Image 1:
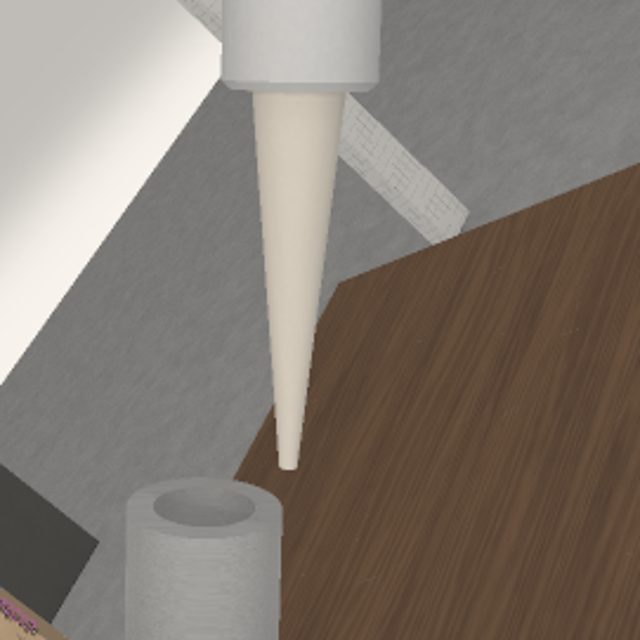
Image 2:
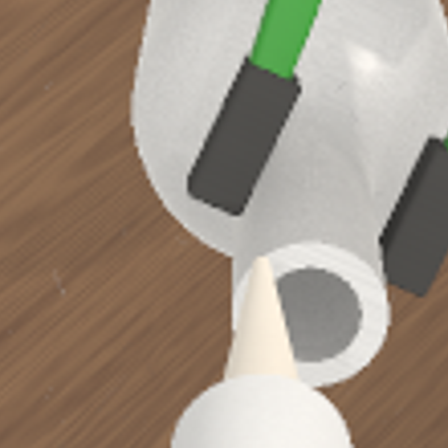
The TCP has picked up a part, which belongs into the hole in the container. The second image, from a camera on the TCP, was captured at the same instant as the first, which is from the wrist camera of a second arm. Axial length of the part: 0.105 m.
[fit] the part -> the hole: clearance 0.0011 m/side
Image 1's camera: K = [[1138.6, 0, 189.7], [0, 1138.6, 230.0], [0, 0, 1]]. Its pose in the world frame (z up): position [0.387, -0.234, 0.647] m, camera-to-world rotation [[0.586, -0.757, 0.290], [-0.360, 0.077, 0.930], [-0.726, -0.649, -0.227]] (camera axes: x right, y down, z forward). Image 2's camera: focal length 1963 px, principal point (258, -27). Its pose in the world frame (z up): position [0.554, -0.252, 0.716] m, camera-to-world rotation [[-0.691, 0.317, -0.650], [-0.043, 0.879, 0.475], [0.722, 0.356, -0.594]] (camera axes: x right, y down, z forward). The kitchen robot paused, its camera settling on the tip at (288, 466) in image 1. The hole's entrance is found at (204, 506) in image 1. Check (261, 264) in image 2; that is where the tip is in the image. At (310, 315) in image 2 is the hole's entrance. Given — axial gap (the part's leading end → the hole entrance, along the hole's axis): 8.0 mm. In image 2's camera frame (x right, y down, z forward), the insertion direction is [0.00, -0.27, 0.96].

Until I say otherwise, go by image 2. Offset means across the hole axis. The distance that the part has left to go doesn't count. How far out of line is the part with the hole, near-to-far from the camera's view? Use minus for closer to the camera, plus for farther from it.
-10.5 mm

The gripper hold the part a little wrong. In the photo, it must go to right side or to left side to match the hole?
Right side
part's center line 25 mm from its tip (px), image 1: (294, 259)
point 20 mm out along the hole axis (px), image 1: (206, 351)
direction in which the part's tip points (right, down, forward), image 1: [-0.01, 0.99, 0.15]
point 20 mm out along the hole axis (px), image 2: (314, 390)
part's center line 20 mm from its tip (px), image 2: (261, 339)
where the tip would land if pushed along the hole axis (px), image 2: (261, 238)
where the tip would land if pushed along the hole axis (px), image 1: (286, 530)

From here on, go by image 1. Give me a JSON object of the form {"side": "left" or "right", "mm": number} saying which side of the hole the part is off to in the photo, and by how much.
{"side": "right", "mm": 10.1}

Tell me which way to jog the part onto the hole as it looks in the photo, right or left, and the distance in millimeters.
Left, 10.1 millimeters
